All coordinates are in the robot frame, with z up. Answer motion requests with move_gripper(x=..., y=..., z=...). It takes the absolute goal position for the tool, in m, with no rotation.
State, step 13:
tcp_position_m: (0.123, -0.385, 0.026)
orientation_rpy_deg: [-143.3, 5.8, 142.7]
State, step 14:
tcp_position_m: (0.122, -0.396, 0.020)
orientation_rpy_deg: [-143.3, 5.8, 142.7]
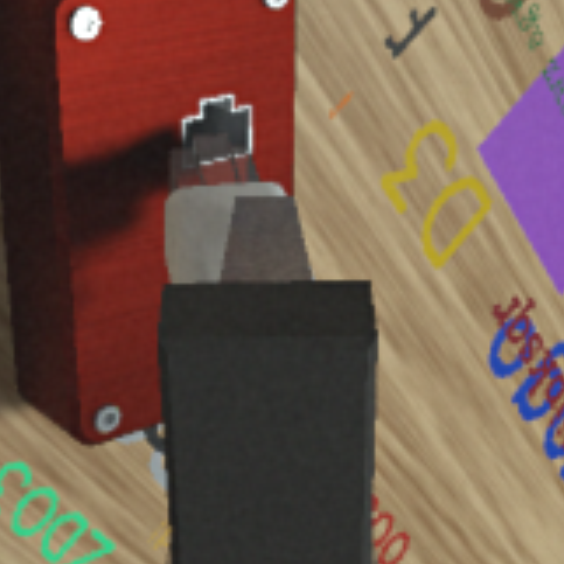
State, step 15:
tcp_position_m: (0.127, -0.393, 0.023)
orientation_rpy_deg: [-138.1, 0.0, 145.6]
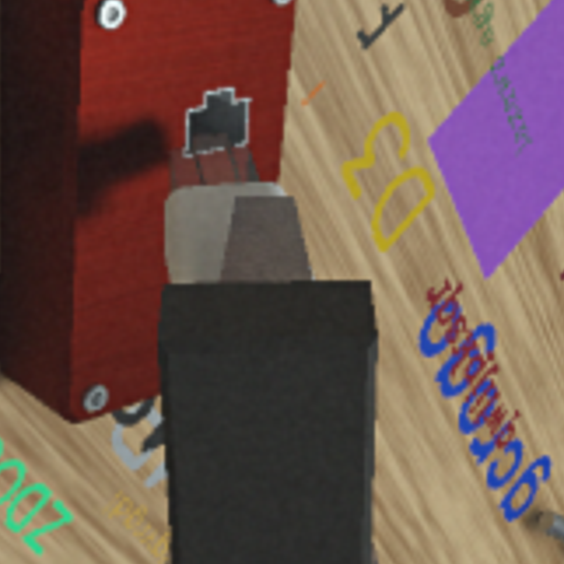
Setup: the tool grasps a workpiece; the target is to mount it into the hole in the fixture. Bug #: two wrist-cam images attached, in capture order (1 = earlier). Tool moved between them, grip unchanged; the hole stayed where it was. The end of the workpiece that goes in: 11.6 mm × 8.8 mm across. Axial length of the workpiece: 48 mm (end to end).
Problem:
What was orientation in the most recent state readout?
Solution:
[-138.1, 0.0, 145.6]
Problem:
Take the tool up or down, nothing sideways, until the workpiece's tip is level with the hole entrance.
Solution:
move_gripper(x=0.127, y=-0.393, z=0.015)
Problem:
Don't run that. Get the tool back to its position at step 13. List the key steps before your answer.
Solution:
Now at (0.127, -0.393, 0.023)
Move by (-0.004, 0.008, 0.003)
x: 0.127 - 0.004 = 0.123
y: -0.393 + 0.008 = -0.385
z: 0.023 + 0.003 = 0.026
=> move_gripper(x=0.123, y=-0.385, z=0.026)
